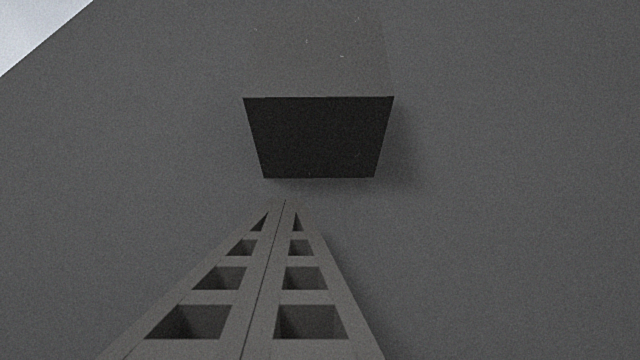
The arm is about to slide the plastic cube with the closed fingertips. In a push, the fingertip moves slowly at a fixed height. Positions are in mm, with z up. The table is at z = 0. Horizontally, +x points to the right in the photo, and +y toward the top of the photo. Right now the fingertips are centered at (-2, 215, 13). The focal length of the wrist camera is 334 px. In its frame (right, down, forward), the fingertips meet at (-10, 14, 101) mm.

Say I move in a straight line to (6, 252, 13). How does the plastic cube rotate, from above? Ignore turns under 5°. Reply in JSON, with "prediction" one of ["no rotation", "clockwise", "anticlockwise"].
{"prediction": "no rotation"}

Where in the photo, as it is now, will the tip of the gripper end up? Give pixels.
(315, 130)

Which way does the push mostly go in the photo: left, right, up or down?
up

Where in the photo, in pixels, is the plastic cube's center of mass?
(318, 98)

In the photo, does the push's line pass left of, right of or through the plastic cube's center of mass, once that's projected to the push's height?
Through it

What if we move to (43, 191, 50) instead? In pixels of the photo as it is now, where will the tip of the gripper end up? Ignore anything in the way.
(521, 264)

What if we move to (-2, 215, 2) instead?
(289, 239)
